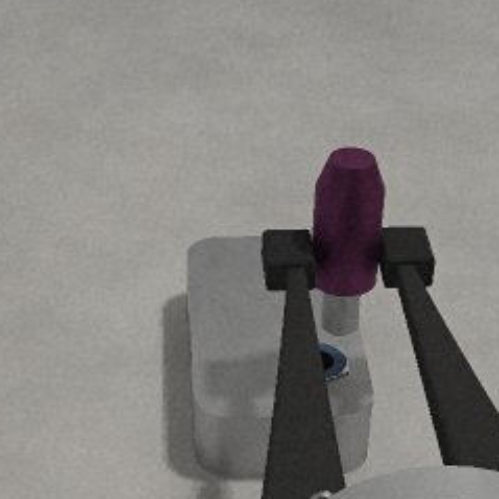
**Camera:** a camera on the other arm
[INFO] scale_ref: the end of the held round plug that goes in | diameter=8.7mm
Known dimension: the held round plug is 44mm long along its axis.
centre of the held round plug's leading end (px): (339, 329)
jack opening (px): (315, 360)
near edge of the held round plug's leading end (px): (338, 336)
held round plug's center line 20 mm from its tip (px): (344, 255)
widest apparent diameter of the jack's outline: 37 px
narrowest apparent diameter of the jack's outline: 22 px
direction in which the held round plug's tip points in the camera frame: [-0.02, 0.76, 0.65]
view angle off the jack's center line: 54°
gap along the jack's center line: 9.4 mm
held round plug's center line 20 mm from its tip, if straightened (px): (345, 255)
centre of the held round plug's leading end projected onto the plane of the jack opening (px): (336, 361)
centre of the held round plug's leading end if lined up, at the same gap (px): (317, 328)
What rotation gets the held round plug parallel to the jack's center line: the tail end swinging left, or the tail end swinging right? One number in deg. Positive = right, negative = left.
0
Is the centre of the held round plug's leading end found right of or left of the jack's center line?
right
